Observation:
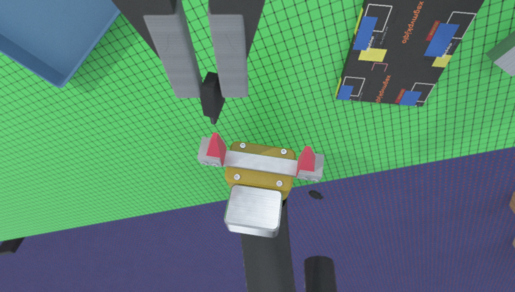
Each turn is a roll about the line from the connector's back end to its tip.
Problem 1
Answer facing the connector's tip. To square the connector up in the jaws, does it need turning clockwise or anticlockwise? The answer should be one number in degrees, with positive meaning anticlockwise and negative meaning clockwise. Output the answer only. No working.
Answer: -15
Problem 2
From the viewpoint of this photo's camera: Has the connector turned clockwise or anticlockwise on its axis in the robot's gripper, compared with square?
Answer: clockwise
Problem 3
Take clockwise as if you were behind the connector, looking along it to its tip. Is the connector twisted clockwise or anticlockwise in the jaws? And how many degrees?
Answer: clockwise, 15°
